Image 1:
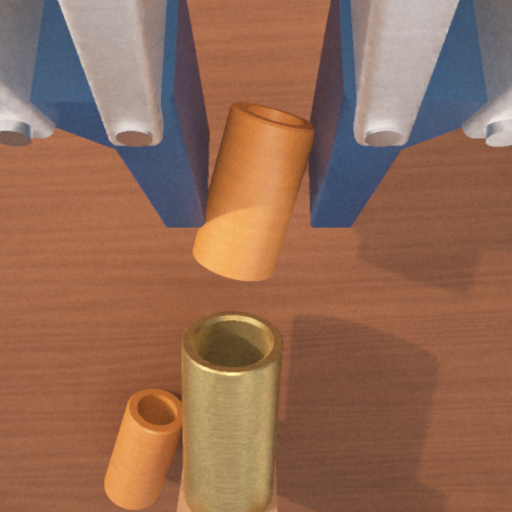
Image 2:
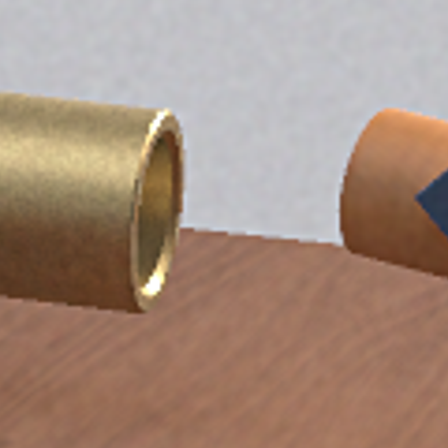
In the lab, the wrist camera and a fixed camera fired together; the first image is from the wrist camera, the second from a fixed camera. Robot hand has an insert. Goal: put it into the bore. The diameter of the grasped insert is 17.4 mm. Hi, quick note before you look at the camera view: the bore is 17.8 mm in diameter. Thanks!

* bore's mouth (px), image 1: (232, 339)
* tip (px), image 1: (233, 260)
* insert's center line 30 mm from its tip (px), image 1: (273, 122)
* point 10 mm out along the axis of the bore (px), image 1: (233, 303)
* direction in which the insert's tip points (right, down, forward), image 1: [-0.27, 0.91, 0.31]
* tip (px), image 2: (374, 181)
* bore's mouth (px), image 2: (158, 212)
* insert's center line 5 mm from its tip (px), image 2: (413, 191)
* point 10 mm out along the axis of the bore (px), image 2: (241, 222)
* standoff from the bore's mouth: 25.2 mm
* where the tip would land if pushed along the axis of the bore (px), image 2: (163, 156)
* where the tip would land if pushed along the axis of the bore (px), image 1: (230, 357)
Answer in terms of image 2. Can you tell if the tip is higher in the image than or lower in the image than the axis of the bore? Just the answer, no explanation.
higher
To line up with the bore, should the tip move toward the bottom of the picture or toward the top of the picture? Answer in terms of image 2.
down
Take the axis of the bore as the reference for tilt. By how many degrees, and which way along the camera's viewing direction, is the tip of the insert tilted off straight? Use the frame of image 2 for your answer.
12° away from the camera
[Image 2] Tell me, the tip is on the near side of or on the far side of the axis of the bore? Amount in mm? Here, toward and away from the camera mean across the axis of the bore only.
near side, 0.8 mm
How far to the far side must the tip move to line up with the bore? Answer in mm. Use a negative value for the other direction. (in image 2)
0.8
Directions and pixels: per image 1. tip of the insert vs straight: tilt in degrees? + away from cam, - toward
-5°
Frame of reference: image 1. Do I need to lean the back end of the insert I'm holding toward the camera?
Yes.
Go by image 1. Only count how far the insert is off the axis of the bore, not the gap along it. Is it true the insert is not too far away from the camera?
Yes
